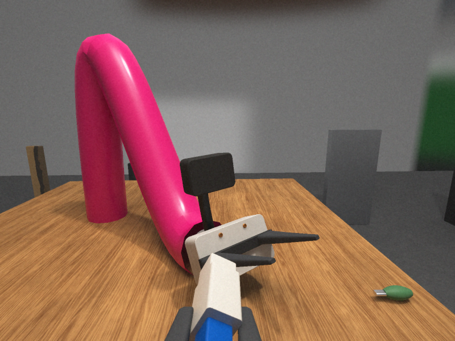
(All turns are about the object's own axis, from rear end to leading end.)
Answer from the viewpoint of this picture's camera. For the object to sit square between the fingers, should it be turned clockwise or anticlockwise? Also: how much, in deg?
anticlockwise, 28 deg
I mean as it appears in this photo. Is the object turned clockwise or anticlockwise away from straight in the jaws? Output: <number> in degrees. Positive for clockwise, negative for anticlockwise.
28
